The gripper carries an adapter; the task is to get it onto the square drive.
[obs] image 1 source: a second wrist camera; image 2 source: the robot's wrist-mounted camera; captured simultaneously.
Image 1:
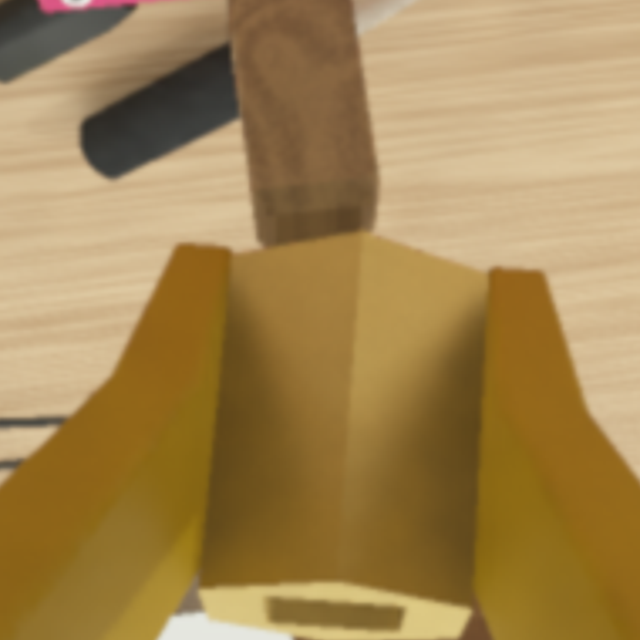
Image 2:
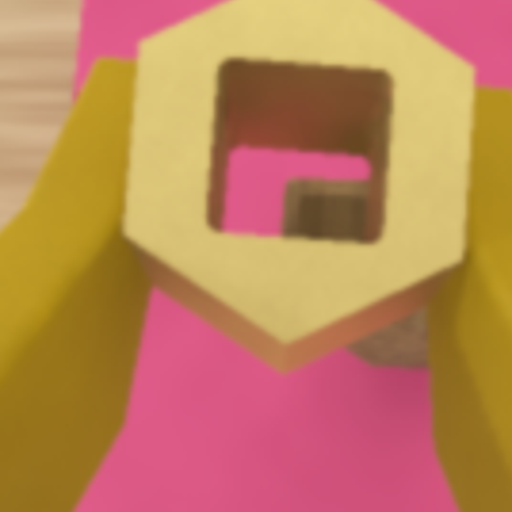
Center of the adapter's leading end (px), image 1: (358, 291)
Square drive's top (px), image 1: (318, 229)
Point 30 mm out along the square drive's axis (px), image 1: (358, 512)
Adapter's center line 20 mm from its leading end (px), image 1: (344, 481)
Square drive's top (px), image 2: (340, 239)
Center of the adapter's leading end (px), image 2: (295, 221)
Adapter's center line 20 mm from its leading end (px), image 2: (298, 182)
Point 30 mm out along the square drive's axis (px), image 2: (278, 173)
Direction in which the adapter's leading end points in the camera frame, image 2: [-0.02, 0.10, 0.99]
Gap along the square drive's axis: 7.1 mm
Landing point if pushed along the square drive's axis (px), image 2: (309, 235)
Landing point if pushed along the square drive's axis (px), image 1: (348, 227)
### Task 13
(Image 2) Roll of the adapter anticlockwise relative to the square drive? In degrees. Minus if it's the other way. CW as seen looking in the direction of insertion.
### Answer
0
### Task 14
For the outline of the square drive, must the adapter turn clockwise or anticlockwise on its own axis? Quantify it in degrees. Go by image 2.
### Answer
0°
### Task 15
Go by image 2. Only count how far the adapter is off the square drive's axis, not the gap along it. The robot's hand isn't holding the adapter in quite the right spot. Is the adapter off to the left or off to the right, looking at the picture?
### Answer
It's off to the left.
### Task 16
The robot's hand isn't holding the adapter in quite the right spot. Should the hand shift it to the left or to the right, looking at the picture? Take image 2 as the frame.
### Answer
It should shift it to the right.
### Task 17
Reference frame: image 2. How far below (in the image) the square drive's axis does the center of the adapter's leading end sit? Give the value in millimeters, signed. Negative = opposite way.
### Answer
-0.6
